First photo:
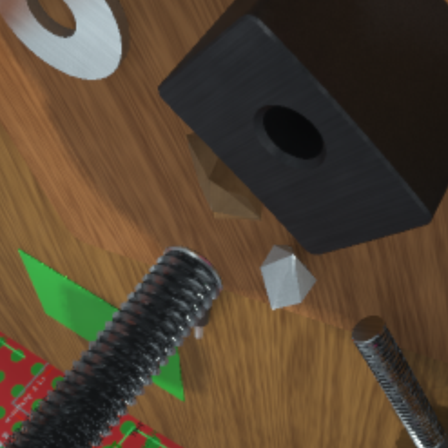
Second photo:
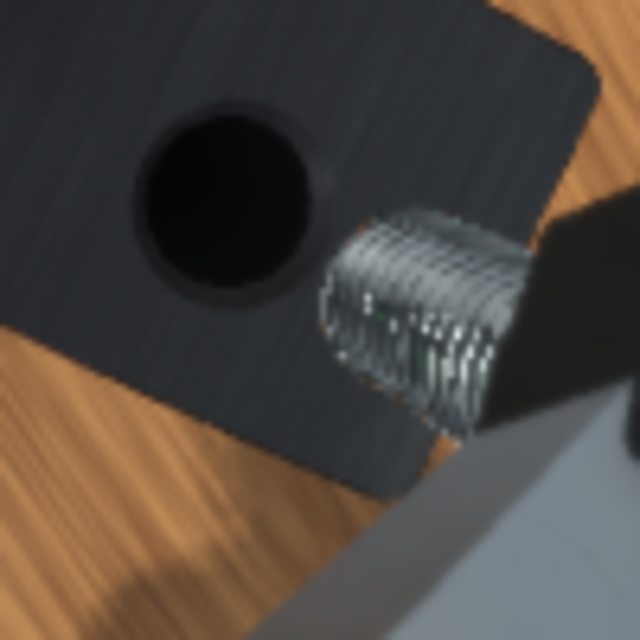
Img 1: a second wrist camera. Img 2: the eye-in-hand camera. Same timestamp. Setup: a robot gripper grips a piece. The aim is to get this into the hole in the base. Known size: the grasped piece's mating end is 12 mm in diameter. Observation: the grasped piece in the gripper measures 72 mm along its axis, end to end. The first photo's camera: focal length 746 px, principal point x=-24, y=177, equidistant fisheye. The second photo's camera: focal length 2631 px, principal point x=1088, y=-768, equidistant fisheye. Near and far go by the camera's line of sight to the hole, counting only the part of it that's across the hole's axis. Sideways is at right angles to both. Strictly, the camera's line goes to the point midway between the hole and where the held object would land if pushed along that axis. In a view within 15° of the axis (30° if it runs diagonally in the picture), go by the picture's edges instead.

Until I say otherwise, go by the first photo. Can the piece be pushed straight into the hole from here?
Yes. It's lined up and straight, so slide it straight in.
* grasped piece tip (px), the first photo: x=195, y=268
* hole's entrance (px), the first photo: x=289, y=138
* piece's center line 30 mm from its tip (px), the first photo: x=83, y=408
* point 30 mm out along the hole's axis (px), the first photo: x=203, y=254
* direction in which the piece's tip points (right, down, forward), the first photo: [0.66, -0.67, 0.33]
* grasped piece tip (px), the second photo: x=406, y=298
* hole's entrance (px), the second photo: x=235, y=205
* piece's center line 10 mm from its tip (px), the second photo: x=473, y=335
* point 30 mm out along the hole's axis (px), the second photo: x=393, y=292
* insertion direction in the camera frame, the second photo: [-0.61, 0.14, 0.78]
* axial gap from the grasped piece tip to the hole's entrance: 32.8 mm
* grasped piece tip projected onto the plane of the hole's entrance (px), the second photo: x=232, y=202
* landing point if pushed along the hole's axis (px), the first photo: x=289, y=139

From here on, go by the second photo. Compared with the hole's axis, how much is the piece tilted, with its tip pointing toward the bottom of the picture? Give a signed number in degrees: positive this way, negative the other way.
0
